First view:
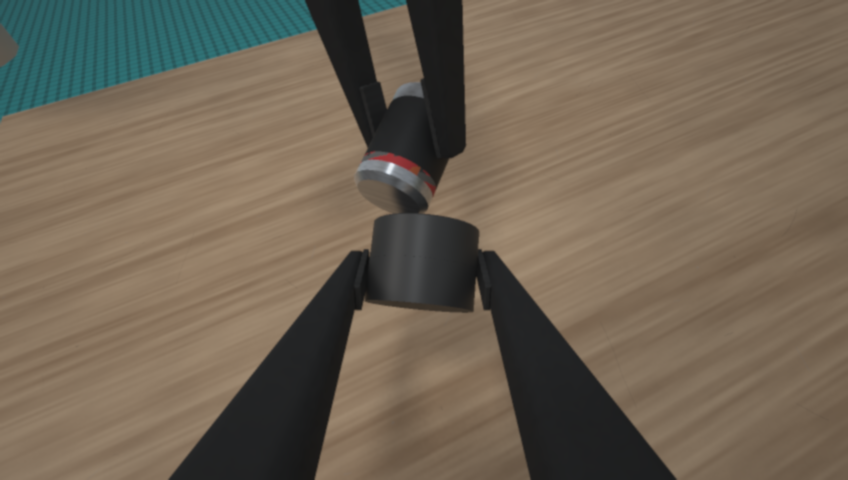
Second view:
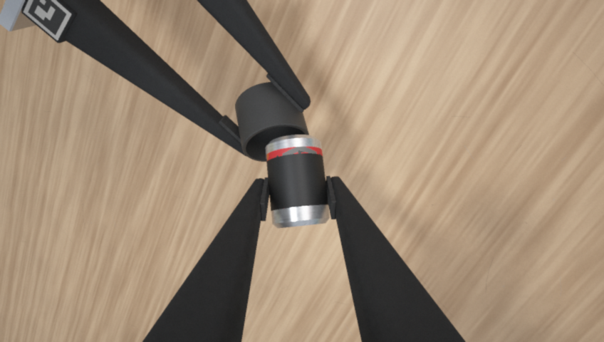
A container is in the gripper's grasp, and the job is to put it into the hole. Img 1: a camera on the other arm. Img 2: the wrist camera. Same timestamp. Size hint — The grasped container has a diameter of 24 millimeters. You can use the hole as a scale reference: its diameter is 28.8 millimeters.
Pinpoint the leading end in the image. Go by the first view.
(388, 199)

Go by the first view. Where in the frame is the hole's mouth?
(426, 227)

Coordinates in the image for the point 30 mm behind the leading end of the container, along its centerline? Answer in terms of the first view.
(424, 119)

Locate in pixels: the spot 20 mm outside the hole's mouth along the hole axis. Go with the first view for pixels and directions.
(432, 164)

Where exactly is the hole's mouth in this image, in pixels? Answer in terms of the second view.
(276, 144)

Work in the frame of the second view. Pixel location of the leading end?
(292, 141)

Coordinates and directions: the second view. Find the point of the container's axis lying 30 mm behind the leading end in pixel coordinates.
(300, 211)

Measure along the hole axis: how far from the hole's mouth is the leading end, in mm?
6 mm

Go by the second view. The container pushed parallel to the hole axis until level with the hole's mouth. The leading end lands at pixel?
(289, 129)

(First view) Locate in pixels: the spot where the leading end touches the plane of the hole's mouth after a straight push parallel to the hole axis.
(385, 220)

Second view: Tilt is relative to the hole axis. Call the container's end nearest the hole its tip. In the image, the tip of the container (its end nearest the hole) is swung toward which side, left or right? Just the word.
right

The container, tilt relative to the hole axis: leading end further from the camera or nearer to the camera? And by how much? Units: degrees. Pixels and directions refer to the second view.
Nearer, 16°

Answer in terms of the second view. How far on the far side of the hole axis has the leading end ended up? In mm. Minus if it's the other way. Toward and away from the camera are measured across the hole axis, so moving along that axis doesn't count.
-10

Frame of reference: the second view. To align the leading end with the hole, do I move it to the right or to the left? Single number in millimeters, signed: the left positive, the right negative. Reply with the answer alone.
7

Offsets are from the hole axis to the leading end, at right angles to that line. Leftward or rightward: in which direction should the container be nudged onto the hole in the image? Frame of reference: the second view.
Leftward

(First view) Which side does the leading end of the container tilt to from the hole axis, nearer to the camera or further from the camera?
Nearer

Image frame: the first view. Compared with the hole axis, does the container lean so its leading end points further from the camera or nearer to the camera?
Nearer
